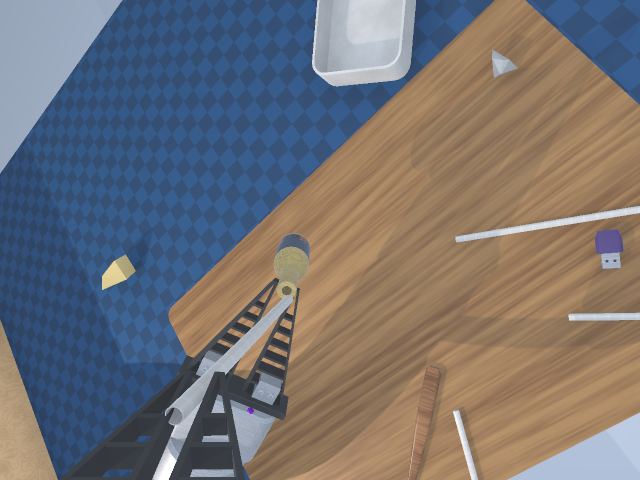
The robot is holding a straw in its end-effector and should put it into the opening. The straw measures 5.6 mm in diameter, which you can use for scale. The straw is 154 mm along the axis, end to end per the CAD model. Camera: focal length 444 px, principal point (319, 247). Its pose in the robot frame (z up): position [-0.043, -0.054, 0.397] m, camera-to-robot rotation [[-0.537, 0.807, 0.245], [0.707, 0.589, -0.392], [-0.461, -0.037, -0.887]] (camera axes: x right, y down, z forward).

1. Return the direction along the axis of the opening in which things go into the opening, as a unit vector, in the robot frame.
[0.00, -0.55, -0.84]
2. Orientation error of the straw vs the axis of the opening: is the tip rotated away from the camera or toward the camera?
away
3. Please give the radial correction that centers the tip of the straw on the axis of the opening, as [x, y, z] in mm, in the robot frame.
[1.2, -1.4, 0.9]
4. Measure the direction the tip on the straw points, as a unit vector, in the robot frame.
[0.09, -0.35, -0.93]
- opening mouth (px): (286, 290)
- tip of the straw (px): (288, 299)
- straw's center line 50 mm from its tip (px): (268, 320)
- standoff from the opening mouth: 14.1 mm
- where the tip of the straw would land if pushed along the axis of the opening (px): (289, 290)
